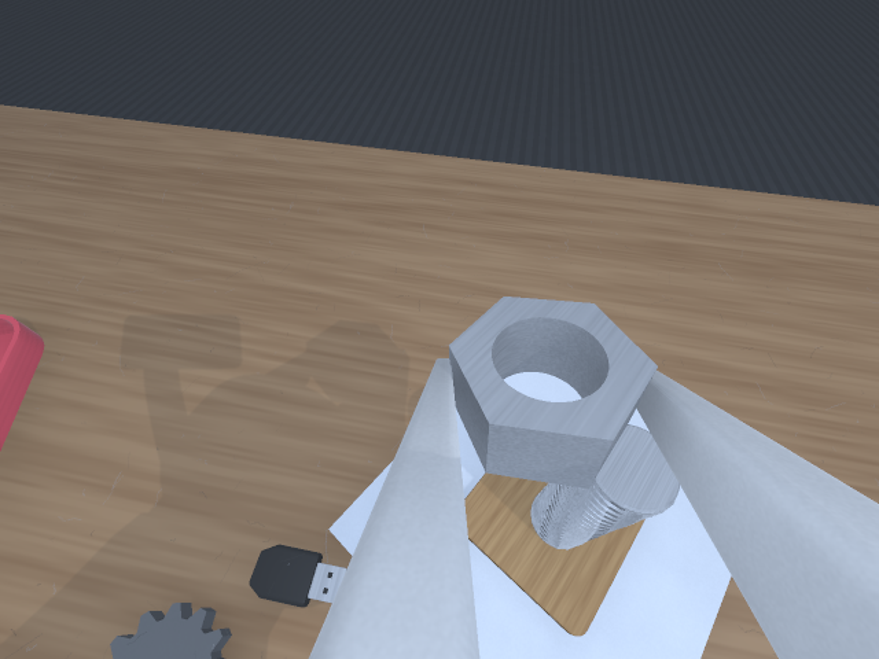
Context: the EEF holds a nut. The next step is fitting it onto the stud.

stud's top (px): (634, 465)
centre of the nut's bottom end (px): (537, 409)
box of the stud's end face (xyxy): [592, 425, 678, 510]
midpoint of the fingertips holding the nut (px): (535, 366)
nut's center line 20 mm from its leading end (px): (548, 356)
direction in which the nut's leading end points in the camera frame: [0.05, 0.71, 0.70]
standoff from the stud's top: 9.6 mm
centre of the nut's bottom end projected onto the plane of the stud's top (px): (529, 423)
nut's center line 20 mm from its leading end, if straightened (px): (557, 370)

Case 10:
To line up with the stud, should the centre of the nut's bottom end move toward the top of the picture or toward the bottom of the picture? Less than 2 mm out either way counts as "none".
down

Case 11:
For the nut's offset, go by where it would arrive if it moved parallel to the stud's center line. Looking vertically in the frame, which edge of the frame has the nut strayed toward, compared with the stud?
The top edge

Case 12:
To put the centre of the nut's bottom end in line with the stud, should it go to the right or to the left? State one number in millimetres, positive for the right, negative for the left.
25.9

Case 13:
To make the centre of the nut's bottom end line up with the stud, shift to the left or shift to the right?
right

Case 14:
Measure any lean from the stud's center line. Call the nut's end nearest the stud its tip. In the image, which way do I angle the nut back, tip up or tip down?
Tip up

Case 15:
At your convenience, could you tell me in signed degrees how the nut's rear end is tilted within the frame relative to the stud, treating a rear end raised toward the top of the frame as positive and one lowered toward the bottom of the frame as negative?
+10.8°

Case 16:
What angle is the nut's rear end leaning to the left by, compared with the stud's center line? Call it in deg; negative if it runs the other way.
3.6
